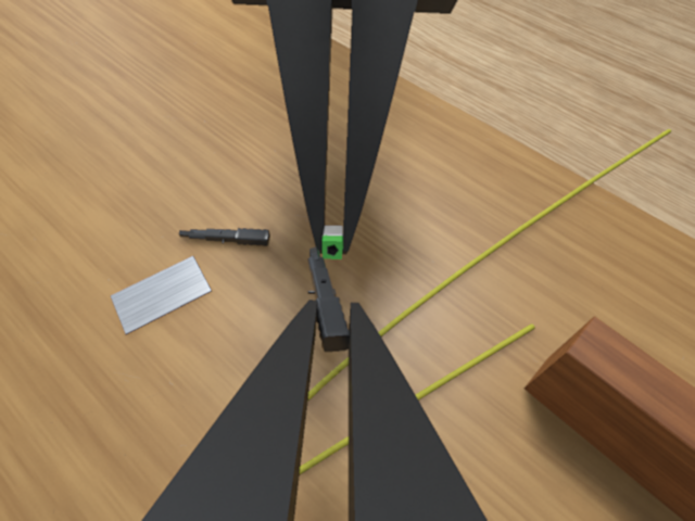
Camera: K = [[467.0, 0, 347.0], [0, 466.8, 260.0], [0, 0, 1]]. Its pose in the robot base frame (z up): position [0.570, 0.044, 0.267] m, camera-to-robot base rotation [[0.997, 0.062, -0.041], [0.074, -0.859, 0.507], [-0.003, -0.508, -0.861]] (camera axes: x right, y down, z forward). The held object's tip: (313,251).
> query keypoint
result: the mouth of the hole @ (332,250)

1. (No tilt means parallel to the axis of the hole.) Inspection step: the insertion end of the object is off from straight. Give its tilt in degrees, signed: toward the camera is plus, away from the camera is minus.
11°
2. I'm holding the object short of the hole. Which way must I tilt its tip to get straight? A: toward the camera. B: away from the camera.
B
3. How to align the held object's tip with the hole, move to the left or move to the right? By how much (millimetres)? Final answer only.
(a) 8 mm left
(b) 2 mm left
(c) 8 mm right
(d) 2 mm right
c
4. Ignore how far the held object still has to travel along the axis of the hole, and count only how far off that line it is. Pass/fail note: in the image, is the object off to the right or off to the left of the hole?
Off to the left
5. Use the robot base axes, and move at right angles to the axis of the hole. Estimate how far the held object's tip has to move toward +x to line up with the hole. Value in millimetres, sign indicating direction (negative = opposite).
8
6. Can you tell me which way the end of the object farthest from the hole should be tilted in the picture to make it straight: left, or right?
Left
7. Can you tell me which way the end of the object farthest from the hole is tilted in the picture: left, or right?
Right
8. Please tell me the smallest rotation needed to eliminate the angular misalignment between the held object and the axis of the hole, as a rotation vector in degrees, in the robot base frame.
[-12, -8, -9]
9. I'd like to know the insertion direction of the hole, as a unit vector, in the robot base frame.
[-0.06, 0.79, -0.61]
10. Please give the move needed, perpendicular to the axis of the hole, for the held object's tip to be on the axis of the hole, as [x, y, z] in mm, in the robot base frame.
[8.5, 0.7, 0.1]
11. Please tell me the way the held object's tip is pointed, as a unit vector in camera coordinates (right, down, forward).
[-0.19, -0.55, 0.81]
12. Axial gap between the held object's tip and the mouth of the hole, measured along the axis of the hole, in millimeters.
1 mm
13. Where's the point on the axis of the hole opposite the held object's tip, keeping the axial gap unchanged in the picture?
(332,250)
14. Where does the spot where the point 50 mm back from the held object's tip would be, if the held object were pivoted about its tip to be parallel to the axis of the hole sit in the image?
(304,300)
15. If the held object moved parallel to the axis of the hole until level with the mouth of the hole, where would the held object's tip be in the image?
(313,250)
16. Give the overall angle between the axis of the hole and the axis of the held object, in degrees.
17 degrees
